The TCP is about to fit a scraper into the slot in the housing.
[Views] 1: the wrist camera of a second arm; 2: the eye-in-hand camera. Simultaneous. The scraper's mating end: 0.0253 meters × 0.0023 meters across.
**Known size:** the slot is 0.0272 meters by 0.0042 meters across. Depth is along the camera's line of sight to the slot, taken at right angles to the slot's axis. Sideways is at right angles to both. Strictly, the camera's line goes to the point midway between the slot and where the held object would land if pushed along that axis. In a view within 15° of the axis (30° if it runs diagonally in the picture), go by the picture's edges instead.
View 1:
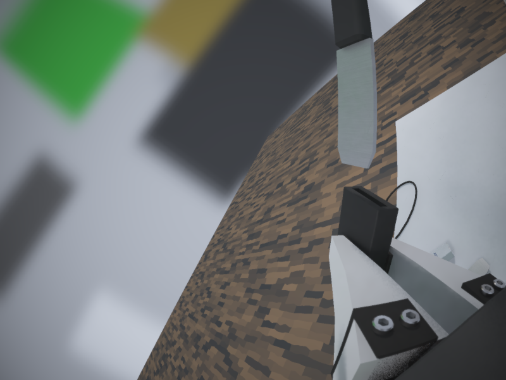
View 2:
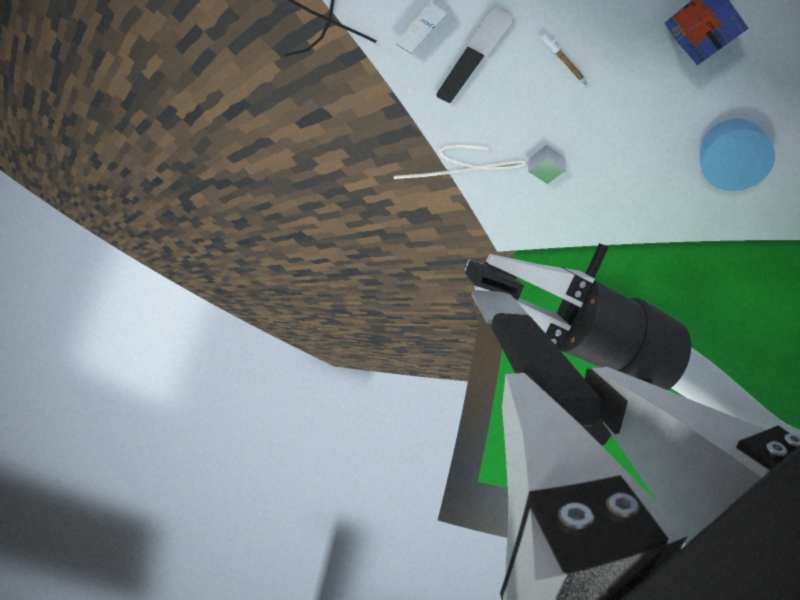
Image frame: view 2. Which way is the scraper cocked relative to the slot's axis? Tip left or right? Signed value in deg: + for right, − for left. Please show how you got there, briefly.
Tip at (488, 291)
50 mm back along its center line: (506, 316)
If it were straight, that would be at (511, 317)
The difference has a component of 4.6 px left
At about 1.8 px/mm, that's 4.6 / 1.8 = 2.6 mm
Its tail end leans asin(2.6 / 50) = 3° that way, so its tip points right
So: 3
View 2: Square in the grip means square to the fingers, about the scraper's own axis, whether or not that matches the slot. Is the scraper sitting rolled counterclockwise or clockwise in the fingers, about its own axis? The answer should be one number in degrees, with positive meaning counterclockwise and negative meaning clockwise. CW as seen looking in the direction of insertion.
-4
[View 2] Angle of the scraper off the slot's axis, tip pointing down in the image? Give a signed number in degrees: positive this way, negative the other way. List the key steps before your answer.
Tip at (488, 291)
50 mm back along its center line: (506, 316)
If it were straight, that would be at (511, 317)
The difference has a component of 1.1 px up in the image
At about 1.81 px/mm, that's 1.1 / 1.81 = 0.6 mm
Its tail end leans asin(0.6 / 50) = 1° that way, so its tip points down in the image
So: 1
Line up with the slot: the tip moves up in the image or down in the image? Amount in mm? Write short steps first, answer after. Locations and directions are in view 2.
Tip at (488, 291), slot at (499, 285)
Gap along the axis ≈ 12.4 mm
Pushed straight in, it lands at (484, 286)
Its miss has a component of 1.5 px down in the image
Scale that way ≈ 1.42 px/mm
Offset = 1.5 / 1.42 = 1.1 mm
So: Up, 1.1 mm
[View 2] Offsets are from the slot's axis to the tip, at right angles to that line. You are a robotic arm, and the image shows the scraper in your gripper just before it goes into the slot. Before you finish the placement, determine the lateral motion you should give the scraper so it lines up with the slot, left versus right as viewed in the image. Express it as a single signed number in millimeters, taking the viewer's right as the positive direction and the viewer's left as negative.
+10.7 mm
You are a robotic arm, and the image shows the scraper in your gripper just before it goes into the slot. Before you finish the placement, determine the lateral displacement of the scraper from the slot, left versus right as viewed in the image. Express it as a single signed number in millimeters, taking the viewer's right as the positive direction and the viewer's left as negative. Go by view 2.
-10.7 mm
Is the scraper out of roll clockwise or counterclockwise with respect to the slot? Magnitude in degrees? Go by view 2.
Counterclockwise, 14°
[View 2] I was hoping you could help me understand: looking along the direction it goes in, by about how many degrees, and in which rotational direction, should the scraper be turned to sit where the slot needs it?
14° clockwise
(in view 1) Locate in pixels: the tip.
(354, 165)
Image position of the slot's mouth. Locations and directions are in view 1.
(368, 196)
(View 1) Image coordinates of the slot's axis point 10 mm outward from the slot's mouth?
(371, 175)
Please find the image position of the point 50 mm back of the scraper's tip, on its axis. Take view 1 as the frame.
(354, 63)
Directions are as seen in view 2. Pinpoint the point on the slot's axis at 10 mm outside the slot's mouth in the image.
(503, 289)
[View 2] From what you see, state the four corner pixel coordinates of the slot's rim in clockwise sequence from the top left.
(483, 276), (518, 288), (515, 294), (480, 282)
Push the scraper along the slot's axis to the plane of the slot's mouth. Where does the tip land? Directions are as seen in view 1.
(351, 190)
